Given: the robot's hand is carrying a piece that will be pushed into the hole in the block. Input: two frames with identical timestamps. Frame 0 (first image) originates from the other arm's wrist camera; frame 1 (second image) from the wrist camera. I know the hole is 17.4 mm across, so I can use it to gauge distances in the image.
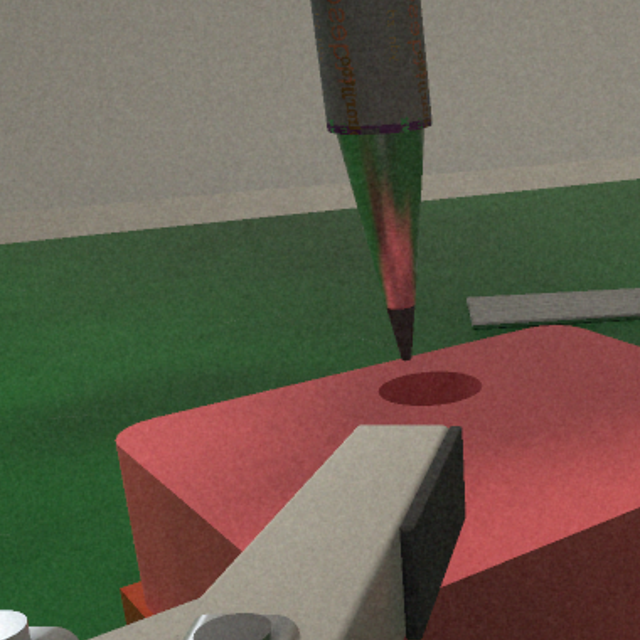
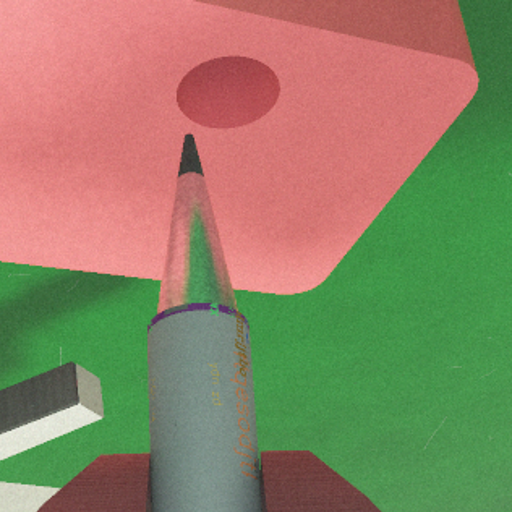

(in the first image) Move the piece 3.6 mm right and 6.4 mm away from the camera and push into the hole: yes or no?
Yes. It's already straight, so go ahead.
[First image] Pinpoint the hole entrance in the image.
(430, 387)
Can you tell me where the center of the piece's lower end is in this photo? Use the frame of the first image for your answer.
(406, 359)
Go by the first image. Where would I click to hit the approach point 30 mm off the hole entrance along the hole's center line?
(418, 210)
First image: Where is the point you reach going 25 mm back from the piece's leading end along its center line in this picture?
(389, 204)
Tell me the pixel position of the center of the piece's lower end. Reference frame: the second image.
(189, 136)
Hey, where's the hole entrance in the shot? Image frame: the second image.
(228, 93)
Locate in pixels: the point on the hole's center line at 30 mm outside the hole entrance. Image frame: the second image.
(247, 243)
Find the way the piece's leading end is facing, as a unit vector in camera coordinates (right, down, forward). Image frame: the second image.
[-0.06, -0.89, 0.45]
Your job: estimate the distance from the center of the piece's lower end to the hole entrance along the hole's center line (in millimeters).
7.4
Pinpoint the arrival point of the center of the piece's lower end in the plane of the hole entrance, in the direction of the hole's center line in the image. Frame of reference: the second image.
(185, 102)
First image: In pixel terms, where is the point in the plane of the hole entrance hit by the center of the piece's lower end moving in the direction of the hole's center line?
(409, 402)
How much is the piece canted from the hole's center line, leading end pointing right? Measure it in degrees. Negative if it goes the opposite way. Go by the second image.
3
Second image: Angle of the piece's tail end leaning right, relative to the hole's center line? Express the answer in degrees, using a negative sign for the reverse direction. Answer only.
-3
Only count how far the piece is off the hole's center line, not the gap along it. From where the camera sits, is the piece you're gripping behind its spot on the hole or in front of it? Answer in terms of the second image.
Behind
